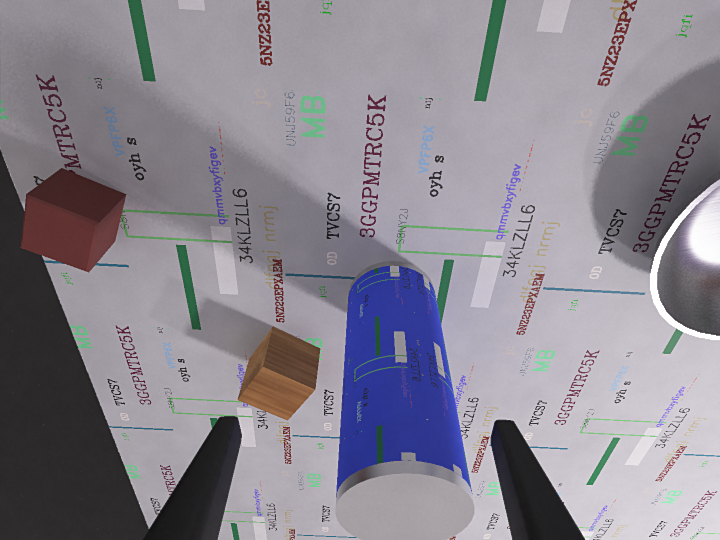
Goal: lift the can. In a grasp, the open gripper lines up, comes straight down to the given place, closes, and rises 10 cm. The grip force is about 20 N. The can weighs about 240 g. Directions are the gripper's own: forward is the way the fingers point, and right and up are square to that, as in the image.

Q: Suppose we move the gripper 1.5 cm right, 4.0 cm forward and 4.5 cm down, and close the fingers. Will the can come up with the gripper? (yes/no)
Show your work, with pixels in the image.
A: Open fingertips: (312, 415) and (491, 417)
Their height above the table: 10.0 cm
Way in: clear.
The fingers overlap it by 3.4 cm from their tips.
Width at the pads: 5.0 cm
Once gripped, the pads press on it about 15° from head-on.
Weight: about 240 g
Center of mass: (396, 380), 1.4 cm horizontally from the middle of where it's gripped
The pads can hold that.
Answer: yes

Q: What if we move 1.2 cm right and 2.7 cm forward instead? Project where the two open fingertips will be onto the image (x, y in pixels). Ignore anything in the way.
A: (290, 361) and (508, 363)

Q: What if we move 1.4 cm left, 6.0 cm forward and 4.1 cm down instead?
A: (252, 373) and (419, 375)

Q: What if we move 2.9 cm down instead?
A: (252, 481) and (478, 485)

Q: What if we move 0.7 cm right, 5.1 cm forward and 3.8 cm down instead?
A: (295, 382) and (470, 384)

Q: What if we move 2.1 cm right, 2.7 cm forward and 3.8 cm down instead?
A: (321, 429) and (515, 432)
